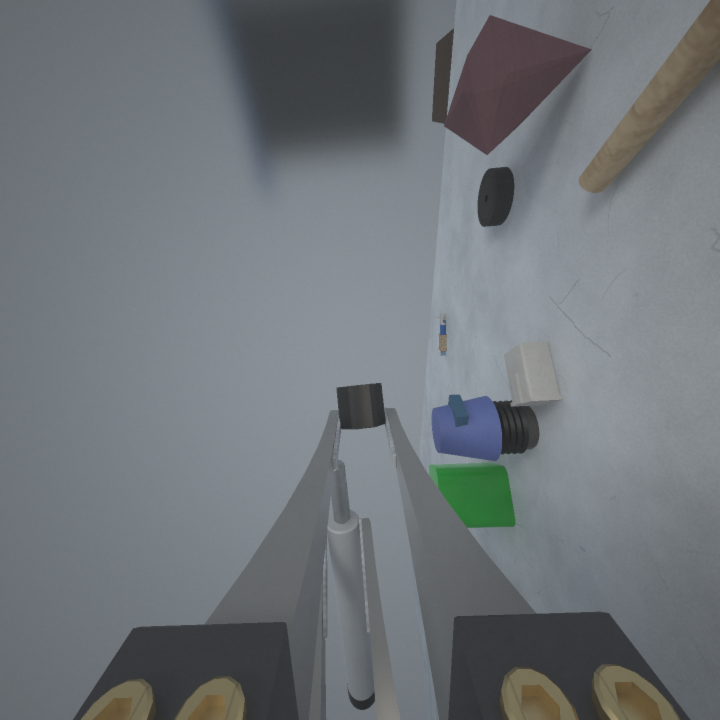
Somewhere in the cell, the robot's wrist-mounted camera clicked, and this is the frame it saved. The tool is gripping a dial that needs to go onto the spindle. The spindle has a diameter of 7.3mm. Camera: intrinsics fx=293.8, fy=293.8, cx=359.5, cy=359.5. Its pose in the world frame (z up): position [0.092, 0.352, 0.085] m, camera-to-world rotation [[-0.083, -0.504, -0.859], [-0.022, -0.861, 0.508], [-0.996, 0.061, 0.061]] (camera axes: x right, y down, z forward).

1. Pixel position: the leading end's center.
[363, 425]
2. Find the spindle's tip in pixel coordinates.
[335, 462]
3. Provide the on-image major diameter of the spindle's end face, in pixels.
12 px
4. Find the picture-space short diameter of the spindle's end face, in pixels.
7 px
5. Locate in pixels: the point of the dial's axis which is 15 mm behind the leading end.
[359, 387]
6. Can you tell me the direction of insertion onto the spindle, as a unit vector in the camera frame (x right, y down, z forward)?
[0.09, 0.97, 0.21]
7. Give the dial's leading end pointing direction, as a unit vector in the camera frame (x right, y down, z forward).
[0.11, 0.99, -0.10]
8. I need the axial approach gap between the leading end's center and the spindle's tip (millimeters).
17.3 mm
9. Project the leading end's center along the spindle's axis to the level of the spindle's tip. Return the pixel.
[366, 465]
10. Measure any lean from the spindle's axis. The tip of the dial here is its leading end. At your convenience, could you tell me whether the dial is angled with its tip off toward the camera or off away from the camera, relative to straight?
Toward
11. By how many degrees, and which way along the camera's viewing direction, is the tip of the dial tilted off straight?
18° toward the camera
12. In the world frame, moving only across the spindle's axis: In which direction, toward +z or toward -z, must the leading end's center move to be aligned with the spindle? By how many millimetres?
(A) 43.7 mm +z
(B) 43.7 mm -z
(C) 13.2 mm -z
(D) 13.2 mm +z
D
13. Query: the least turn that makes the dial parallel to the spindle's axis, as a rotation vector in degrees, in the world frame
[-1, 2, -18]
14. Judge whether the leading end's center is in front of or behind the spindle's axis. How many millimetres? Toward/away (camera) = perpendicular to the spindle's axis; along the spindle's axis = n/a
In front, 5.0 mm
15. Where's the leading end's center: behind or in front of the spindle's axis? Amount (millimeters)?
In front, 5.0 mm
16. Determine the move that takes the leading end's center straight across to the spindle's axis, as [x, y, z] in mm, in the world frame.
[-2.5, 2.0, 13.2]
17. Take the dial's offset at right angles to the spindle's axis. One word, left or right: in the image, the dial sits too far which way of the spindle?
right
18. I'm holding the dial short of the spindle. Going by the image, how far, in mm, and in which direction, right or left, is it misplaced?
12.6 mm, right
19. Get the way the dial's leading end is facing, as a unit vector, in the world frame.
[-0.42, -0.90, -0.05]
